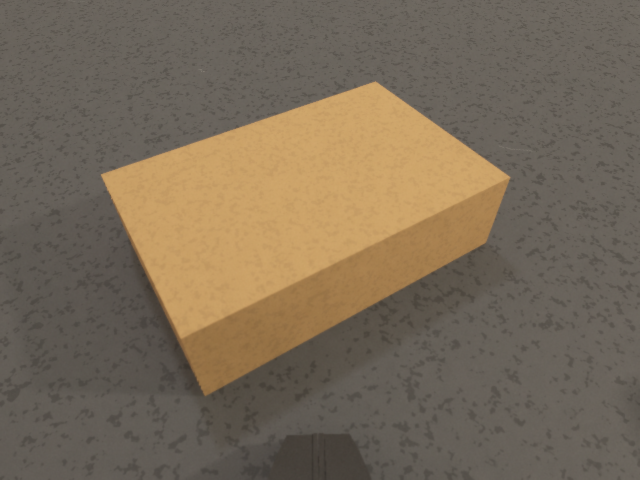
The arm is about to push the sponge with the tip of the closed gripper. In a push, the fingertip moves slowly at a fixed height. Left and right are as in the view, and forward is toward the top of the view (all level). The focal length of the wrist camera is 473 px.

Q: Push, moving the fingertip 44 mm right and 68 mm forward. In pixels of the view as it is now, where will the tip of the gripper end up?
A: (447, 237)

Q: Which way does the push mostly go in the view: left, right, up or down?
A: up

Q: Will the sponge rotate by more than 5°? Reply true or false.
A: true
